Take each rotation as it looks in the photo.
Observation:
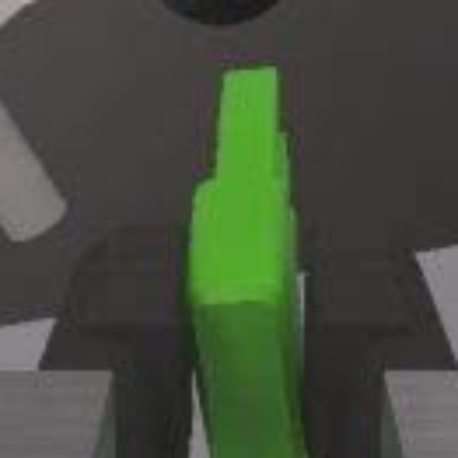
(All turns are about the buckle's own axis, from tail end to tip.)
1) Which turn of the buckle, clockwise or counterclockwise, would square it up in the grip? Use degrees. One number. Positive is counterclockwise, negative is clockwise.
-7
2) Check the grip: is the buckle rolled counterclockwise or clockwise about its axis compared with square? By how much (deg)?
counterclockwise, 7°
